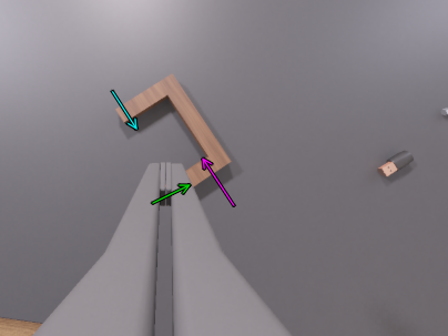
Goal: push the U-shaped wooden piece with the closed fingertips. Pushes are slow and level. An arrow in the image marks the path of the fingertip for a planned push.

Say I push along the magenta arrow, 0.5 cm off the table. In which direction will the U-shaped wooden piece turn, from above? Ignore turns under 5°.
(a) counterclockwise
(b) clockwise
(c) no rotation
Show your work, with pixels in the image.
The push goes from (233, 205) to (203, 158).
In the image, it goes mostly up.
The center of mass is at (180, 130).
The push's line passes through the center of mass.
Pushing up, through the center of mass, slides it with almost no turn.
Answer: c
